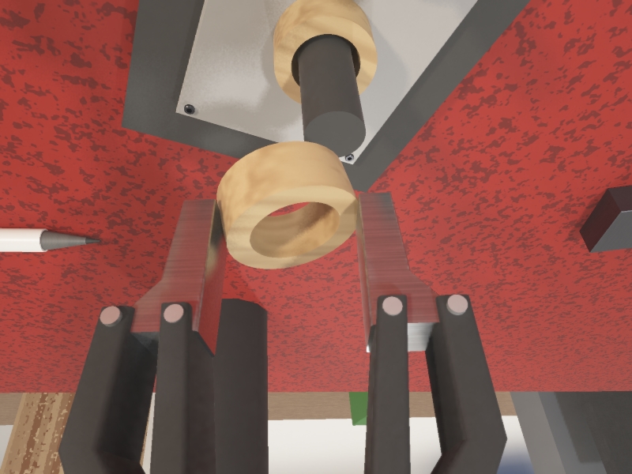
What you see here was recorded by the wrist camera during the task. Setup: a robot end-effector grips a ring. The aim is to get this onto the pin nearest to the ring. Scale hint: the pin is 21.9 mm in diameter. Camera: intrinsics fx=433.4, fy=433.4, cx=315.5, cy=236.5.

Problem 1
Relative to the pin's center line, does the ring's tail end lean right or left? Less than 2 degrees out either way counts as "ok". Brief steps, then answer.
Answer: Leading end at (282, 189)
10 mm back along its center line: (289, 213)
If it were straight, that would be at (282, 213)
The difference has a component of 7.0 px right
At about 3.24 px/mm, that's 7.0 / 3.24 = 2.2 mm
Its tail end leans asin(2.2 / 10) = 13° that way, so its leading end points left
Answer: right
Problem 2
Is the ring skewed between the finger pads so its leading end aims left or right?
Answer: left
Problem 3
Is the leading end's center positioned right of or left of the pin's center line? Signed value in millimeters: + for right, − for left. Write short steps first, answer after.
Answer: Leading end at (282, 189), pin at (334, 136)
Gap along the axis ≈ 22.7 mm
Pushed straight on, it lands at (280, 139)
Its miss has a component of 54.4 px left
Scale that way ≈ 2.86 px/mm
Offset = 54.4 / 2.86 = 19.0 mm
Answer: -19.0
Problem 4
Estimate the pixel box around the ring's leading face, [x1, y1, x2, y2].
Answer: [216, 140, 343, 227]
